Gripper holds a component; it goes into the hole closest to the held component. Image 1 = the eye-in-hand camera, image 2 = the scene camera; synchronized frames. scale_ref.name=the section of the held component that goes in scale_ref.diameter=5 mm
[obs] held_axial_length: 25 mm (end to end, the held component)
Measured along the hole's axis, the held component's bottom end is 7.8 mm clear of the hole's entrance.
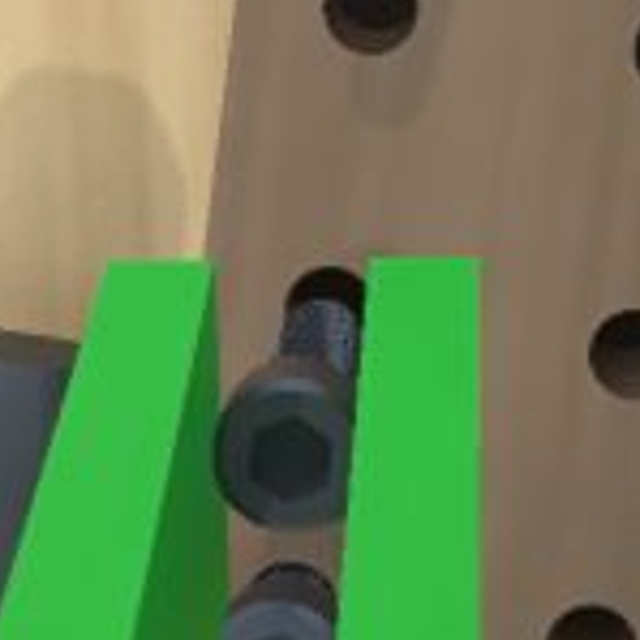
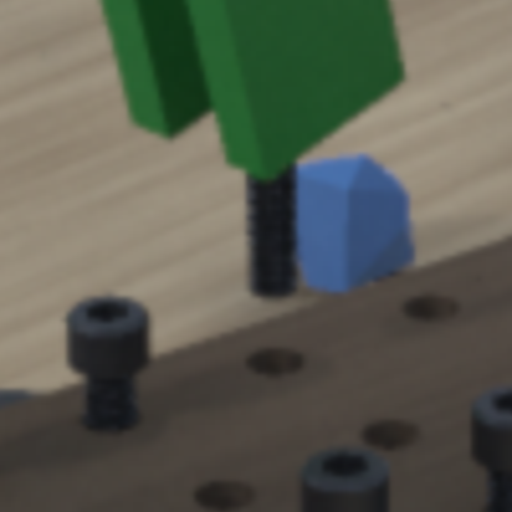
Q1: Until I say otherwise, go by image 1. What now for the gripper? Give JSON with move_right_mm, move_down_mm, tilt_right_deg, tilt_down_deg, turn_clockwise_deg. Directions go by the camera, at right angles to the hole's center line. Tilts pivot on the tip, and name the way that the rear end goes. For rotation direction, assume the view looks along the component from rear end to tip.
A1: {"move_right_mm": 0.0, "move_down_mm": 0.0, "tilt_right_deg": 0, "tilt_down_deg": 0, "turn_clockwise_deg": 0}
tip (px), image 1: (322, 340)
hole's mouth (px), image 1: (330, 312)
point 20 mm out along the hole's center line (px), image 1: (308, 391)
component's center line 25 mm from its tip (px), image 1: (290, 457)
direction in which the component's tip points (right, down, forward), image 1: [0.04, -0.14, 0.99]
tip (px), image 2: (273, 288)
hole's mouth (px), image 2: (275, 361)
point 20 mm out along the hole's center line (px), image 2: (271, 172)
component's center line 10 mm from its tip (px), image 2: (271, 193)
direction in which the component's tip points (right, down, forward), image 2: [-0.02, 0.92, 0.40]
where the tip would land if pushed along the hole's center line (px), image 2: (275, 361)
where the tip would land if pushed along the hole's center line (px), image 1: (330, 312)
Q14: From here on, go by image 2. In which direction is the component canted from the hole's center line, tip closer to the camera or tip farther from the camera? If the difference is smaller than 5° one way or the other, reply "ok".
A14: ok
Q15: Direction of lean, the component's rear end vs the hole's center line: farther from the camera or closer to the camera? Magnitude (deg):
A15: 0°
